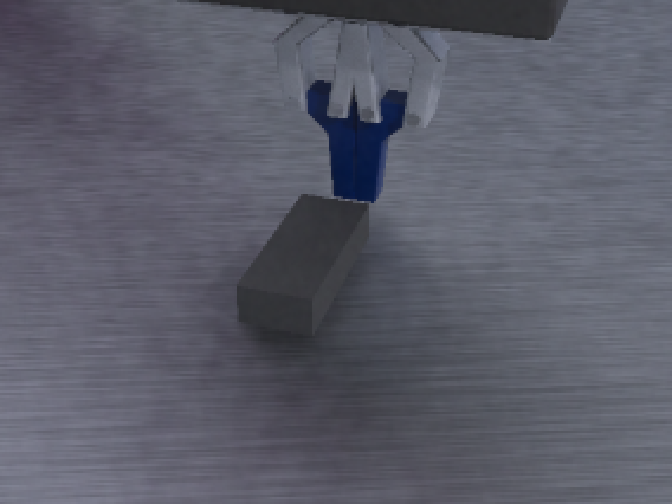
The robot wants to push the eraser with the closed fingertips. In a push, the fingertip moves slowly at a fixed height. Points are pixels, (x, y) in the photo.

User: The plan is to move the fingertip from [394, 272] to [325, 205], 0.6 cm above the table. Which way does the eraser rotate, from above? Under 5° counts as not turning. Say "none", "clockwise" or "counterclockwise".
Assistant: counterclockwise
